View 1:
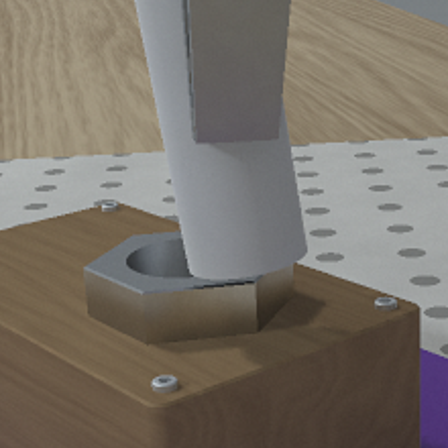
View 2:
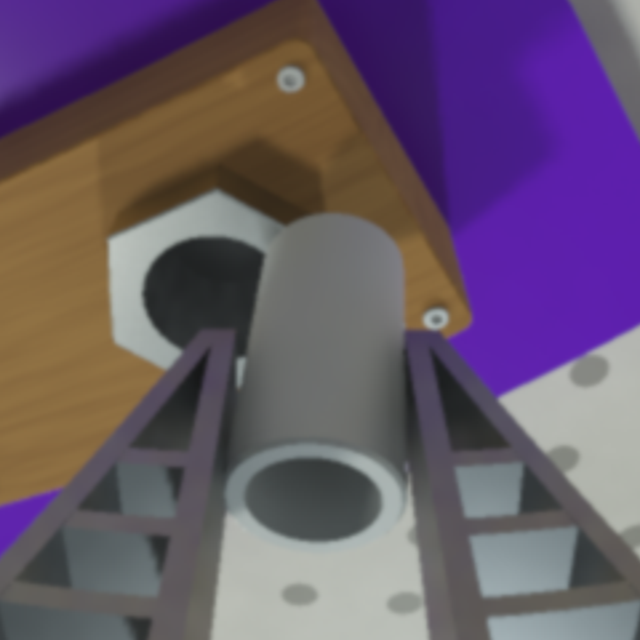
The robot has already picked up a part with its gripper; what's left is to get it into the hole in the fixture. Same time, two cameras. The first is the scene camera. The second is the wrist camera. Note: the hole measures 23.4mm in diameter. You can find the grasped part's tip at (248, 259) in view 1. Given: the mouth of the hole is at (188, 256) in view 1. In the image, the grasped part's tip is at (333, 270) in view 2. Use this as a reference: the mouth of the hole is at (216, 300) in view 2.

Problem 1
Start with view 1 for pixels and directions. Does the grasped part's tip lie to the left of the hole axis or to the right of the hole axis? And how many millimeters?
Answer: right, 10.5 mm
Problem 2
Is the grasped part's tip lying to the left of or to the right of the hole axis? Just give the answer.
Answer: right
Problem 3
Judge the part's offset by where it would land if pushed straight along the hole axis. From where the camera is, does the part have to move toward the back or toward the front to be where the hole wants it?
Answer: back
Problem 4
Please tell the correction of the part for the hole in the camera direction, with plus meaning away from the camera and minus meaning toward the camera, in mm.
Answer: +16.8 mm
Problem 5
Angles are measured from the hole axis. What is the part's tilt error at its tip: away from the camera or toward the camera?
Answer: The tip is off by 2° toward the camera.
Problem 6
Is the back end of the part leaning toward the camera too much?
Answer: No
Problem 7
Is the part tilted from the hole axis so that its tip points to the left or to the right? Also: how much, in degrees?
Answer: right, 7°
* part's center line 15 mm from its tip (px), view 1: (232, 174)
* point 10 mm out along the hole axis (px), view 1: (185, 204)
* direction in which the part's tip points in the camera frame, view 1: [0.17, 0.92, 0.34]
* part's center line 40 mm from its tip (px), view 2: (317, 459)
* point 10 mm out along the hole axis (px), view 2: (210, 333)
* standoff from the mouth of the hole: 4.4 mm
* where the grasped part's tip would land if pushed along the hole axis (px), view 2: (333, 256)
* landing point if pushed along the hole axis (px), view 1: (249, 283)
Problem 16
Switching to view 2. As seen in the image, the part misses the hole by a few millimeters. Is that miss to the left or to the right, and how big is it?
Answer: To the right, 17.2 mm
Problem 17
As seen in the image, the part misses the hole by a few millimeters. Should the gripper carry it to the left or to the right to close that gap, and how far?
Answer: To the left, 17.2 mm
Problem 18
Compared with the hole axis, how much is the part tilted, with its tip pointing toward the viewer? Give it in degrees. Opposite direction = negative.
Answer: 7
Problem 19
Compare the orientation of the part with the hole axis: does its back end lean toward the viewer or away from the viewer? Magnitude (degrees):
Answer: away, 7°
